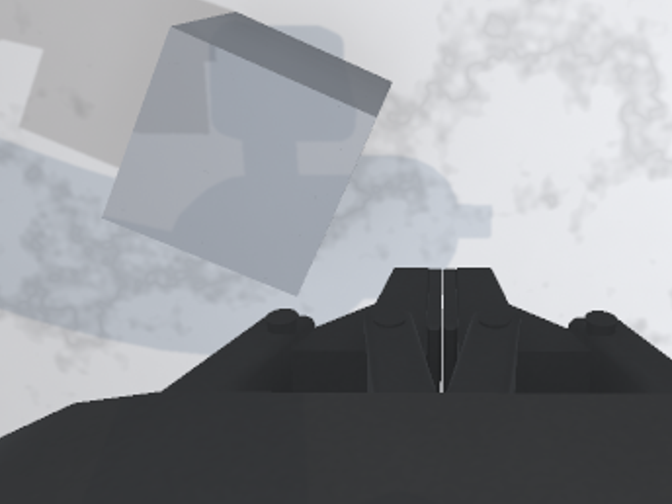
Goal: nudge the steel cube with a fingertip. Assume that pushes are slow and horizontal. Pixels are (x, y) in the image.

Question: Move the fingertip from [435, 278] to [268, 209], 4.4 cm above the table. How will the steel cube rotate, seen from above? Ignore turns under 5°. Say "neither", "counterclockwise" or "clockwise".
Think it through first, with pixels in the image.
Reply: In the image, it goes mostly left.
The center of mass is at [263, 142]. Projected to the push's height, it's at [254, 151].
The push's line passes below the center of mass.
Pushing left, below the center of mass, turns it clockwise.
Answer: clockwise
